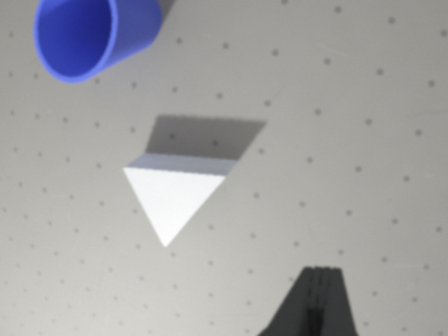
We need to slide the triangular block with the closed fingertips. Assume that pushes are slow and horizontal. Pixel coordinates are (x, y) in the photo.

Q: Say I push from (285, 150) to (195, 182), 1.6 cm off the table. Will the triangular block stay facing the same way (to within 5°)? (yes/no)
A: yes
